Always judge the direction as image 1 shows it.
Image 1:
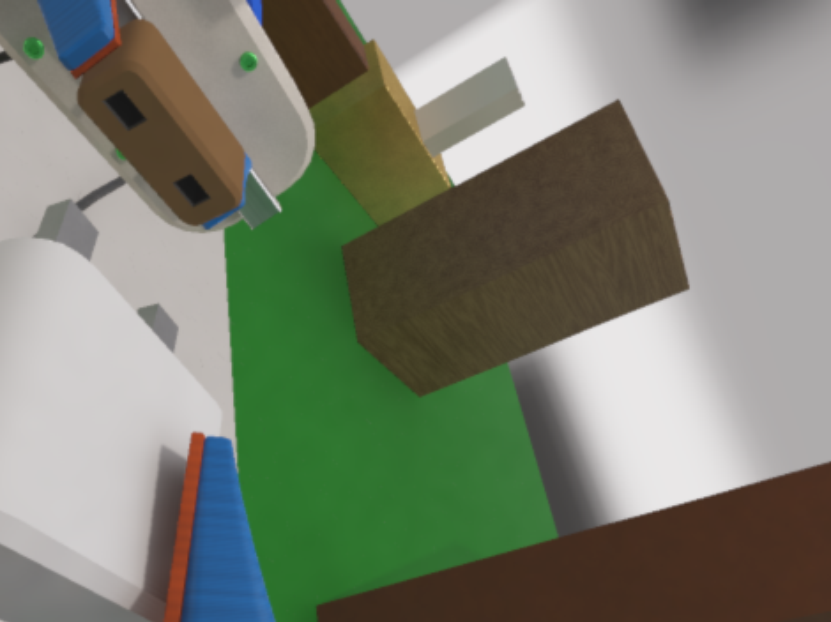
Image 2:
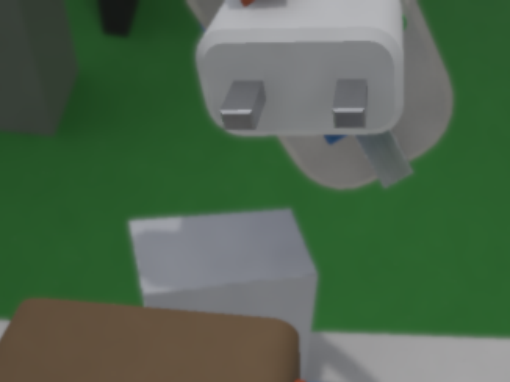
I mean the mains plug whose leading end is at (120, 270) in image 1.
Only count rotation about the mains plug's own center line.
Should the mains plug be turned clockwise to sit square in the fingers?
Yes
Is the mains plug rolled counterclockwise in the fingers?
Yes
